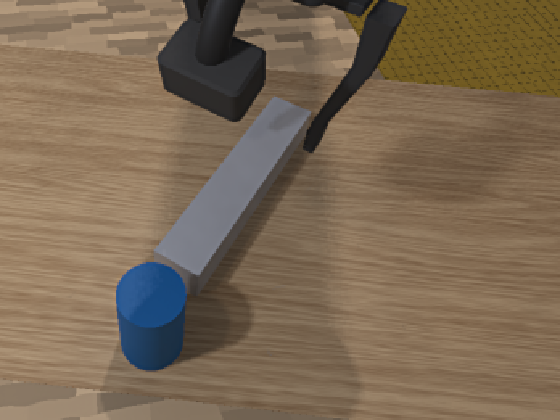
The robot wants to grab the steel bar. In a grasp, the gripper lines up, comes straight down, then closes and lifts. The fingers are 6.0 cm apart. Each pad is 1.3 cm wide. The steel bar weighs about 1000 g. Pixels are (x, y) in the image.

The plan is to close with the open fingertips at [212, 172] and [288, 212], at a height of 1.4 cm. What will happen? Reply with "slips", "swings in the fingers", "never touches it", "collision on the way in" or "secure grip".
secure grip
